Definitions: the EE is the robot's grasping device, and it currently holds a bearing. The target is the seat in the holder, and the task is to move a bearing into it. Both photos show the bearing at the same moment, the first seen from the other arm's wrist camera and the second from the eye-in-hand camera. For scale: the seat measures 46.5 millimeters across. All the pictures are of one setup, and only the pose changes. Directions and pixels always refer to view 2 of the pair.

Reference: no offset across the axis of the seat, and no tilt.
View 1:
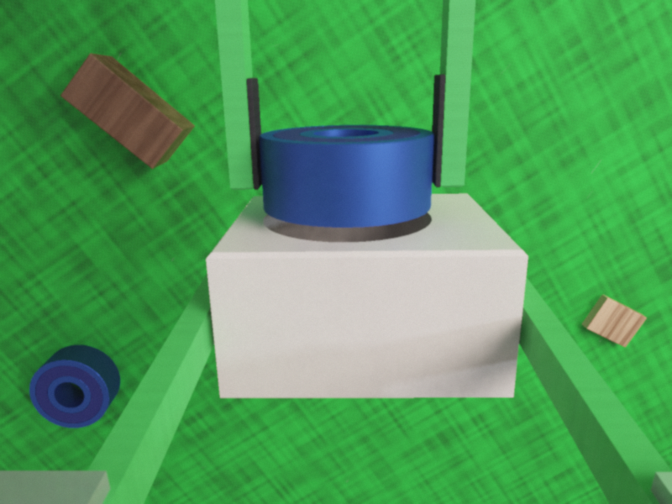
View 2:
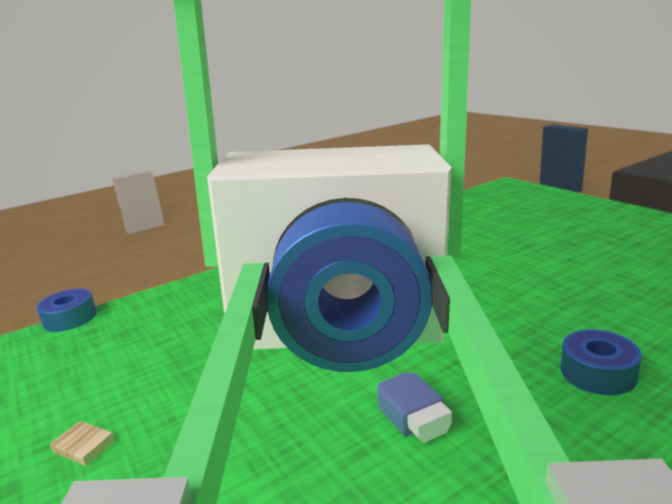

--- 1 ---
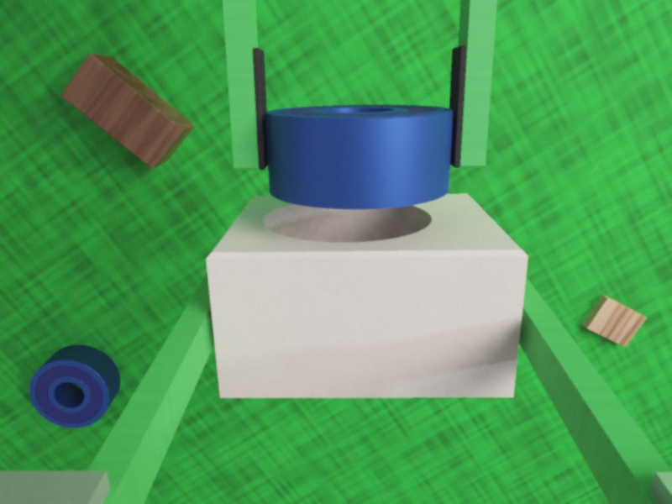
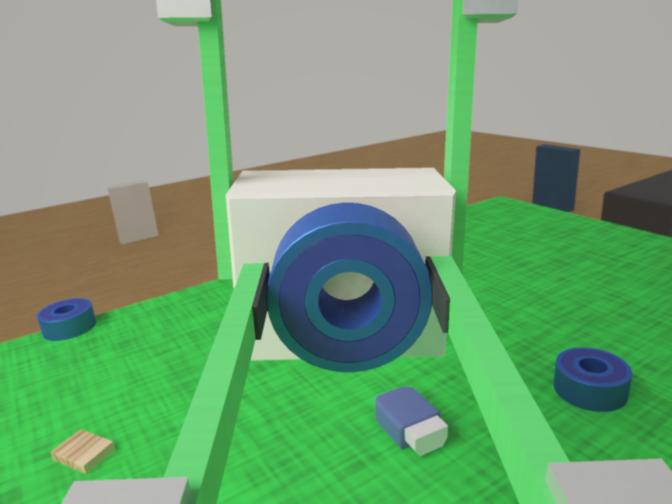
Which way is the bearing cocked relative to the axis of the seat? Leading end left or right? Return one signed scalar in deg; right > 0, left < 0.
0

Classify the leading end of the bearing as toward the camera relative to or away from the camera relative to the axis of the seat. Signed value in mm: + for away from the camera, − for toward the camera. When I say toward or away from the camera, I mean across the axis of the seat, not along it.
-8.2
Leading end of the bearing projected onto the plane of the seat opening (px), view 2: (345, 262)
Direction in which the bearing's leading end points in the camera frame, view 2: [-0.02, -0.34, 0.94]
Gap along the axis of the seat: 9.9 mm

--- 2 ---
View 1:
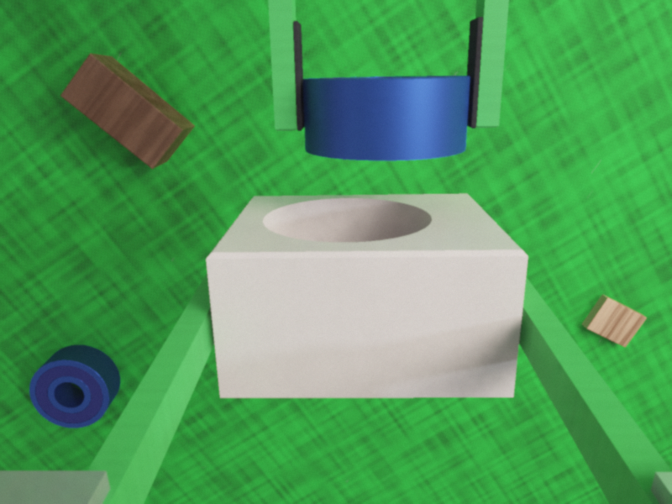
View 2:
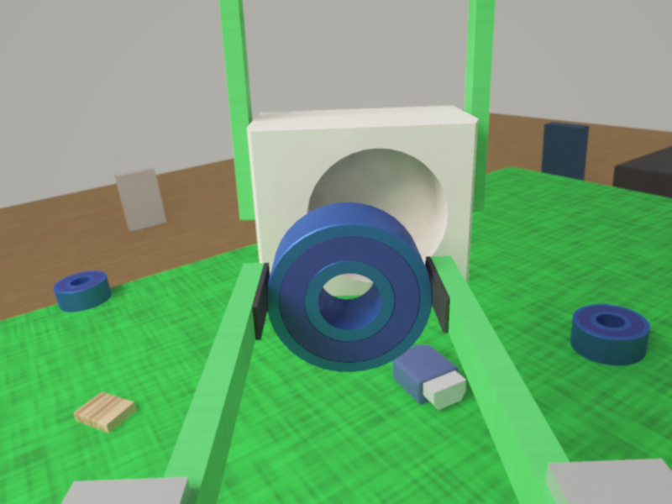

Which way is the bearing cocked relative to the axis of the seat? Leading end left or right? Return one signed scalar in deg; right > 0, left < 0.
0

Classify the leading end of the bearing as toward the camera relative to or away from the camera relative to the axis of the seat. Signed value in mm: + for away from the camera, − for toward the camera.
10.0
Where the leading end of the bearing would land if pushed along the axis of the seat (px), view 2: (345, 252)
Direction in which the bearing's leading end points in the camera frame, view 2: [-0.02, -0.37, 0.93]
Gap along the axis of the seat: 17.2 mm

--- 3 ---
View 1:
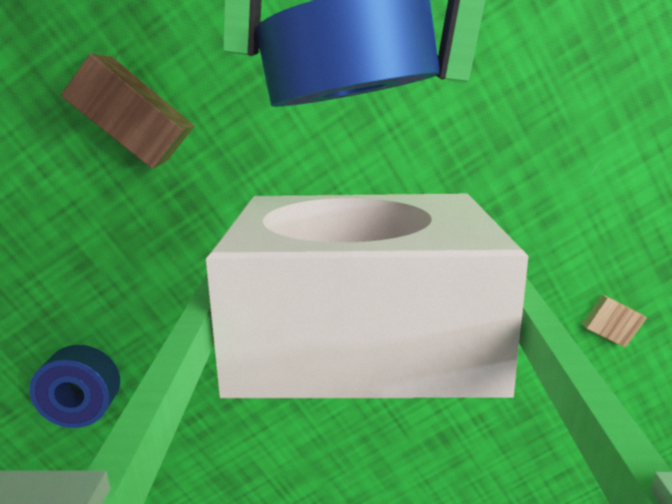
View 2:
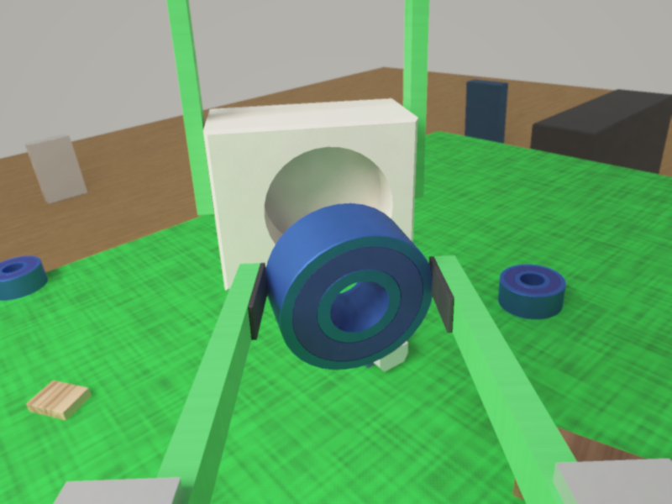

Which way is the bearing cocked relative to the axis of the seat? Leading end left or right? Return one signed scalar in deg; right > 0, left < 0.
-8

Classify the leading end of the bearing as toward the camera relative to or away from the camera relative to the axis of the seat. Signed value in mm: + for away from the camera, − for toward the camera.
5.7
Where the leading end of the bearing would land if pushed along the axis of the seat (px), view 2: (323, 228)
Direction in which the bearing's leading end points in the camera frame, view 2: [-0.31, -0.50, 0.81]
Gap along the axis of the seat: 33.3 mm

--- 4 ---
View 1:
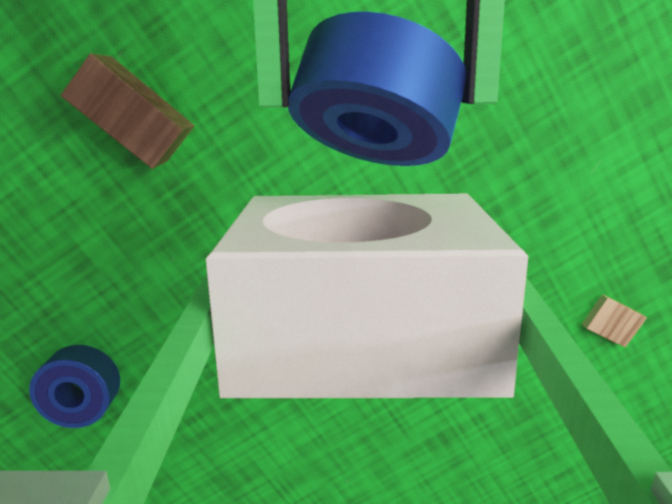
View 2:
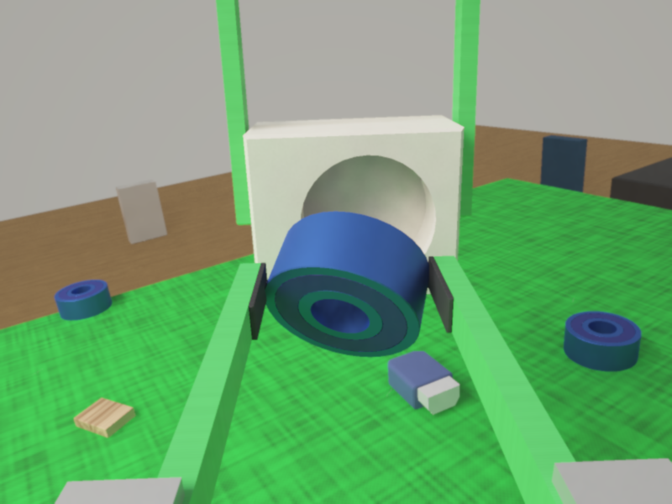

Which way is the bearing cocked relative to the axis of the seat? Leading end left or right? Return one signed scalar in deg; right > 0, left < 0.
21

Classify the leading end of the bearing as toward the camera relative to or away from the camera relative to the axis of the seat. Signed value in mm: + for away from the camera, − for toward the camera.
4.7
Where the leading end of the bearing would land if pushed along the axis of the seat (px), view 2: (351, 238)
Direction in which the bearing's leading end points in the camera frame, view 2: [0.25, -0.76, 0.60]
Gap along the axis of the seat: 23.4 mm
